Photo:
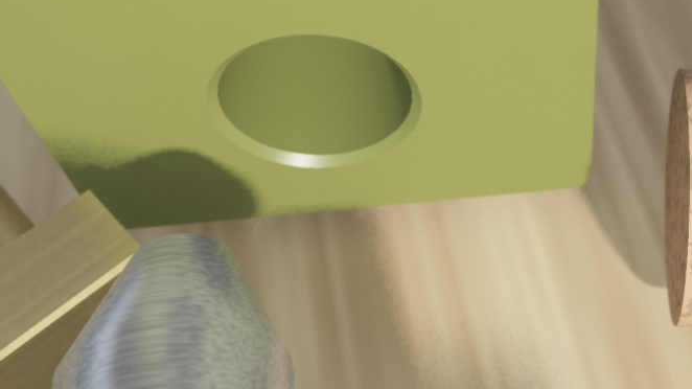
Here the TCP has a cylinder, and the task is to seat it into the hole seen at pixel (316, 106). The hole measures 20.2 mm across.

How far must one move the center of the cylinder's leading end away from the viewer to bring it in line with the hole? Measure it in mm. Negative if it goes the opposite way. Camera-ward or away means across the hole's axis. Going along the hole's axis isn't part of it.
-4
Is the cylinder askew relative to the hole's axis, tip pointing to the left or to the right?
Left
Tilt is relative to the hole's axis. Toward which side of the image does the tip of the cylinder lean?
Left
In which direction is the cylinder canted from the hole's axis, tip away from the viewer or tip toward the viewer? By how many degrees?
Away, 2 deg
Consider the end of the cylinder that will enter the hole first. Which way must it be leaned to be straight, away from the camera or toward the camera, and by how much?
Toward the camera, 2°
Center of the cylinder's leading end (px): (183, 260)
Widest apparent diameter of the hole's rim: 195 px
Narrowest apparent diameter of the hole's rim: 120 px
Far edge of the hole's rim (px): (306, 161)
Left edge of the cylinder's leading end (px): (131, 261)
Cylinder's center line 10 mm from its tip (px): (178, 358)
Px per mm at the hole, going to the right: 9.7
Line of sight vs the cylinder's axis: 58 deg
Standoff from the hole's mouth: 17 mm
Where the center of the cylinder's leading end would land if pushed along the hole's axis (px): (204, 119)
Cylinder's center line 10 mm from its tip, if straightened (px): (168, 360)
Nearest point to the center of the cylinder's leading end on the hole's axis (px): (308, 245)
